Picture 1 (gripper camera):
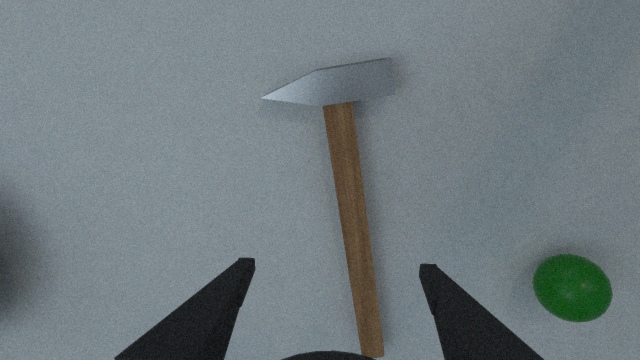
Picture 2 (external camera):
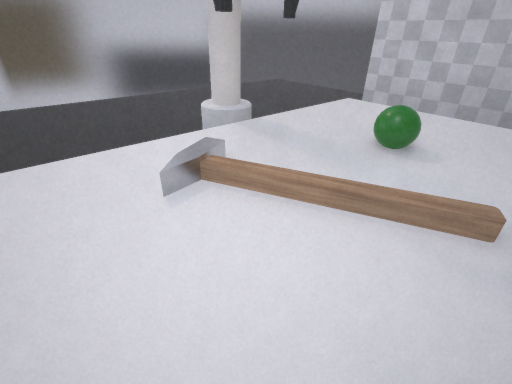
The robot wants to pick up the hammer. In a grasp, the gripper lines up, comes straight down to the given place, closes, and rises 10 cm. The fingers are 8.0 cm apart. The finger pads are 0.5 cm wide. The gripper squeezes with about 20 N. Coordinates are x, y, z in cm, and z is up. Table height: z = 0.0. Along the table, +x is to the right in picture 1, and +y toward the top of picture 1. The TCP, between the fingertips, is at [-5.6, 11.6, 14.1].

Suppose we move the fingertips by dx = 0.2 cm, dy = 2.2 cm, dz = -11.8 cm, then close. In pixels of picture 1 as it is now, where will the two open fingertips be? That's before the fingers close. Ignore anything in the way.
[289, 153] and [393, 155]

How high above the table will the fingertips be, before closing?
2.3 cm

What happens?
The fingers miss it, and close on air.

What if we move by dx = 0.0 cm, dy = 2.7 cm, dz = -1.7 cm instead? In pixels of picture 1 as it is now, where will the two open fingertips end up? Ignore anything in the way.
[259, 201] and [418, 205]

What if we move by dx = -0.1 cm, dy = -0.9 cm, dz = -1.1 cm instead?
[259, 266] and [411, 271]

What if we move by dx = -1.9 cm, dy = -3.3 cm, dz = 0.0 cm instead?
[223, 316] and [375, 323]

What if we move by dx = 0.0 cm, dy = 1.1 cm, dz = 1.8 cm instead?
[245, 266] and [429, 272]

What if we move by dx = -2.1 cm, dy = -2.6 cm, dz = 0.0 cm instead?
[218, 304] and [372, 311]

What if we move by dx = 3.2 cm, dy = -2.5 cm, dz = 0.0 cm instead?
[319, 307] and [478, 313]

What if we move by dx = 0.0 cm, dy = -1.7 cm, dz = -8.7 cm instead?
[283, 216] and [393, 219]
